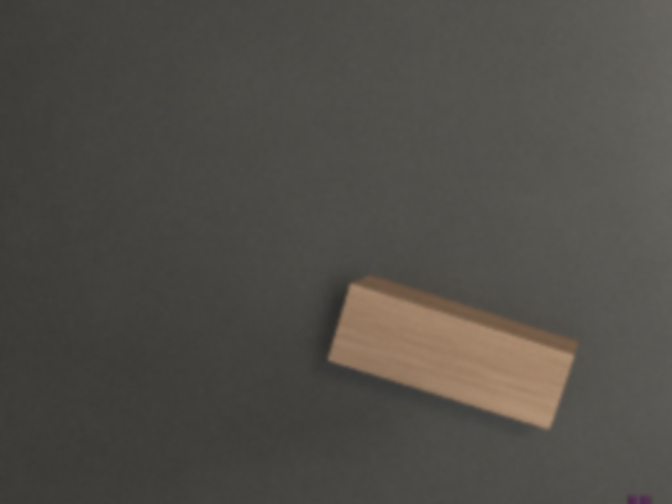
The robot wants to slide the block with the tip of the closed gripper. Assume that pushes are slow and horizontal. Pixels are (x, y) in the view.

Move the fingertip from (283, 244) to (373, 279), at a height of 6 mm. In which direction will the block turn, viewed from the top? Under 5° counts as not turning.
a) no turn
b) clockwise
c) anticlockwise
a
